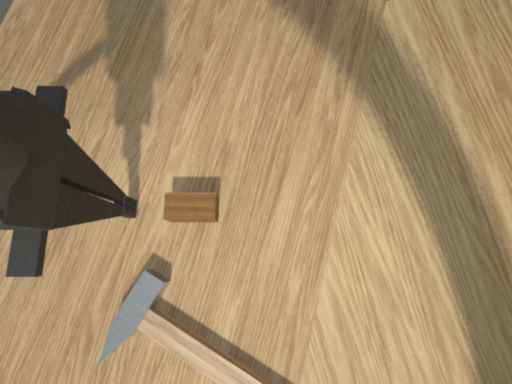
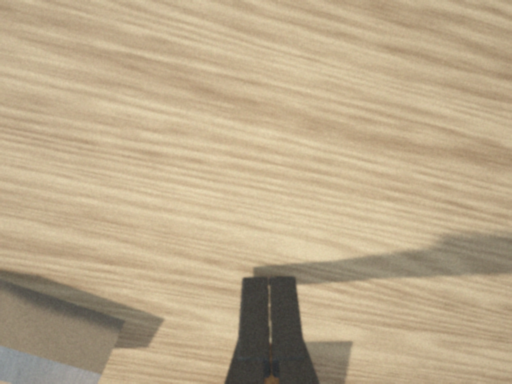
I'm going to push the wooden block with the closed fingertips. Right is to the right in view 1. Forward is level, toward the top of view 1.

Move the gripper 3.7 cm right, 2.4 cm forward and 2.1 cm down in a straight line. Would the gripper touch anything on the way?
Yes.
